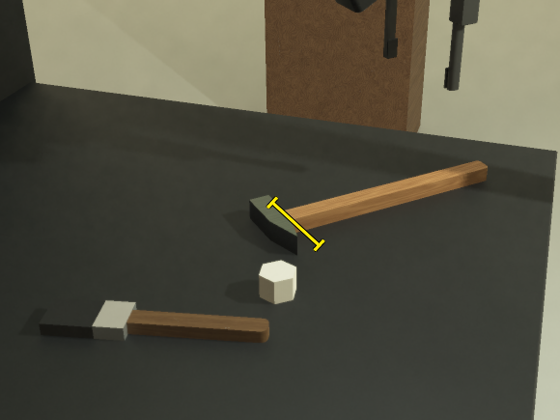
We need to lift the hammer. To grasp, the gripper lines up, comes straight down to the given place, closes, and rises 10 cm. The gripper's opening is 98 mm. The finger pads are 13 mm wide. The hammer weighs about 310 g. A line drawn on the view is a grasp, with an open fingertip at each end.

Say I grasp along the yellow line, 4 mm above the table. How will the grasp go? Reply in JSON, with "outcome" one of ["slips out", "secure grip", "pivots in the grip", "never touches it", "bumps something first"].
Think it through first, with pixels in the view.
Open fingertips: [272, 202] and [319, 245]
Way in: clear.
The fingers overlap it by 12 mm from their tips.
Width at the pads: 19 mm
Once gripped, the pads press on it head-on.
Weight: about 310 g
Center of mass: [294, 217], 3 mm horizontally from the middle of where it's gripped
The pads can hold that.
Answer: {"outcome": "secure grip"}
